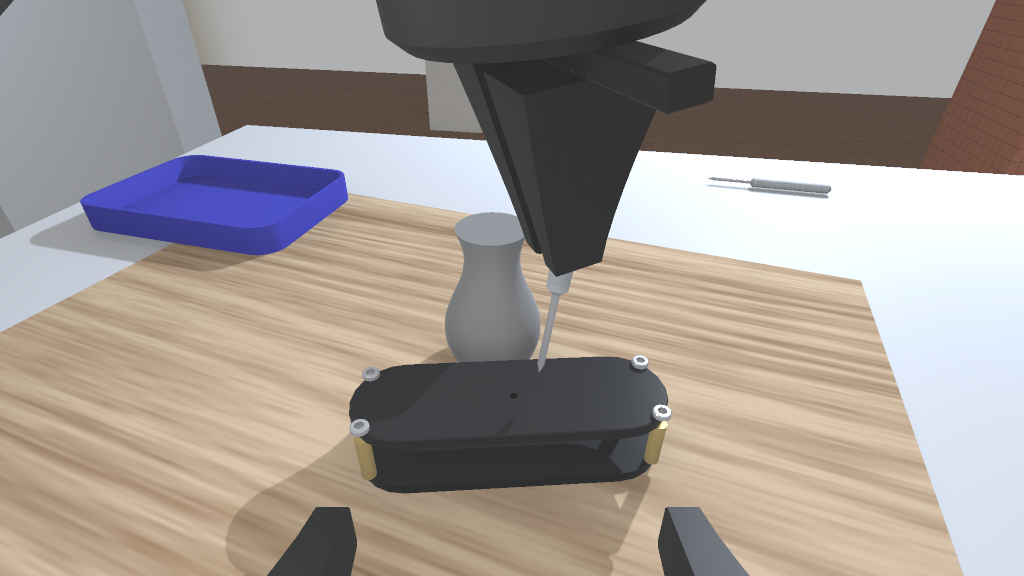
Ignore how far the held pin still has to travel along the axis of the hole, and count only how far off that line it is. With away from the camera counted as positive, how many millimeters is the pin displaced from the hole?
2.8 mm
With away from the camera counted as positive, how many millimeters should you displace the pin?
-2.8 mm
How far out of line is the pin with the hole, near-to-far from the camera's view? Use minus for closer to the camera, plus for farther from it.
+2.8 mm
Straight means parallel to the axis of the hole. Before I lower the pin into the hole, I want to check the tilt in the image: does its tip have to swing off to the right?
Yes
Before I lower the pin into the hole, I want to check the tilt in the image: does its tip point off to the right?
No
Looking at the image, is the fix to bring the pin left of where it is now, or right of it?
The fix is to bring it left.
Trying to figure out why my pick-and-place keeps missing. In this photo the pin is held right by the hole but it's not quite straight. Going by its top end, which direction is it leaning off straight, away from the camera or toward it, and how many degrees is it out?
Away from the camera, 2.6°
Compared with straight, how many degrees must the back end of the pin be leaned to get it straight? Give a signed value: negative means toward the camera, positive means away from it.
-2.6°
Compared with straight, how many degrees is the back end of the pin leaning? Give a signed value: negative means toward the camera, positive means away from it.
+2.6°
